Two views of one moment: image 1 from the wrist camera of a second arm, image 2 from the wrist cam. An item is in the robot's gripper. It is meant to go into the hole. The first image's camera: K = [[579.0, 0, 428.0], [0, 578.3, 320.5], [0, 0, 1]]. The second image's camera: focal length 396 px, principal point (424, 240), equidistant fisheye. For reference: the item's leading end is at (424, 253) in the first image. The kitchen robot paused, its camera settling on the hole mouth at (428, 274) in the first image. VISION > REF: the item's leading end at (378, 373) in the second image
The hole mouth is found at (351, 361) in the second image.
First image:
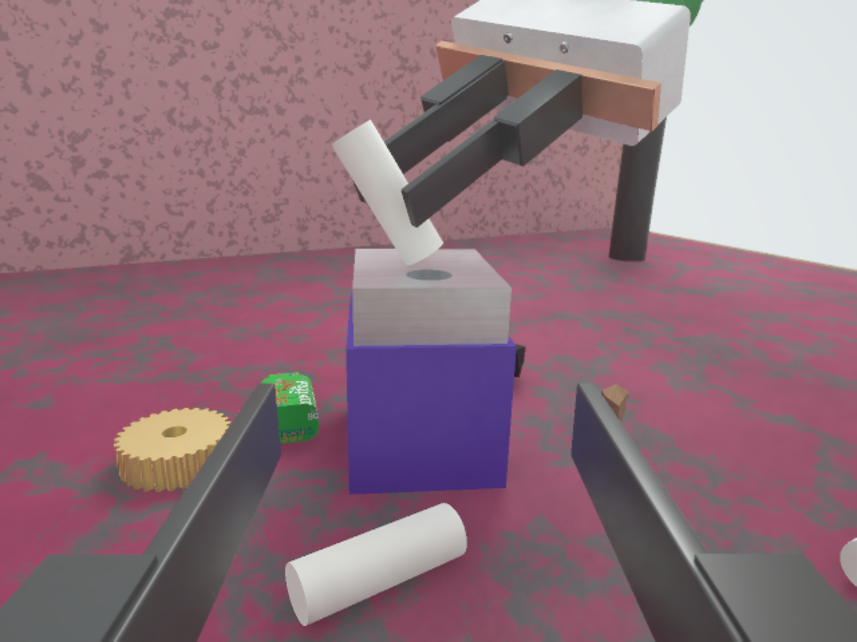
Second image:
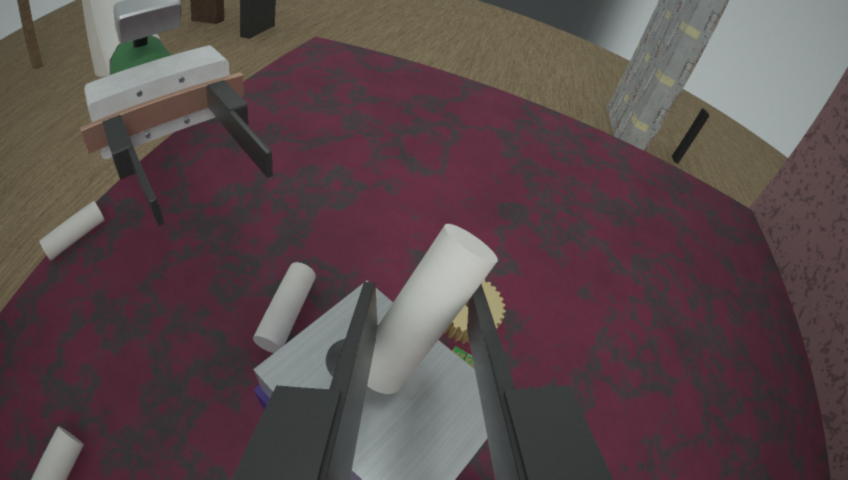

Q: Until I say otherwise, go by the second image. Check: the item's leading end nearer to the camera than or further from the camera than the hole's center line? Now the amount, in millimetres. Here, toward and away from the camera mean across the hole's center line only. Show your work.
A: The second image: leading end at (378, 373), hole at (351, 361)
The first image: leading end at (424, 253), hole at (428, 274)
Let g be the gap along the axis, d the offset away from the second image's camera, and s the offset to the right in the second image
s ≈ 10.9 mm
In the second image it looks -3.2 mm out along the axis: 0.4 g + 0.91 d - 0.08 s = -3.2
In the first image it looks 9.7 mm out along the axis: 0.97 g - 0.14 d + 0.18 s = 9.7
Solving: g = 7.2 mm, d = -5.7 mm
=> nearer, 5.7 mm
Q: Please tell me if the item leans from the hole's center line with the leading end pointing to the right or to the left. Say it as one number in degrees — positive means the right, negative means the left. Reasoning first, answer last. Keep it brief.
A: Leading end at (378, 373)
50 mm back along its center line: (452, 270)
If it were straight, that would be at (398, 303)
The difference has a component of 52.2 px to the right
At about 3.4 px/mm, that's 52.2 / 3.4 = 15.4 mm
Its rear end leans asin(15.4 / 50) = 18° that way, so its leading end points to the left
=> -18
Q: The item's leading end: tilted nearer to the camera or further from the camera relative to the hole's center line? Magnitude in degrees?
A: nearer, 27 degrees
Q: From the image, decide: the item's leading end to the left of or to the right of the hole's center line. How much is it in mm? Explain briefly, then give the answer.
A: Leading end at (378, 373), hole at (351, 361)
Gap along the axis ≈ 7.1 mm
Pushed straight in, it lands at (376, 379)
Its miss has a component of 27.8 px to the right
Scale that way ≈ 2.56 px/mm
Offset = 27.8 / 2.56 = 10.9 mm
=> right, 10.9 mm
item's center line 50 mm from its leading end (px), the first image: (364, 155)
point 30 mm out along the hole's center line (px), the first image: (430, 205)
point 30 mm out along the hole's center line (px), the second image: (356, 325)
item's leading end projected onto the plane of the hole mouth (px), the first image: (423, 268)
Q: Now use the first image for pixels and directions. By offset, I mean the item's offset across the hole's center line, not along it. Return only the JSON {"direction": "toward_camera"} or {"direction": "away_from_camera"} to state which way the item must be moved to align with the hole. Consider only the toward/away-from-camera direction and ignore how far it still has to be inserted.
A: {"direction": "toward_camera"}
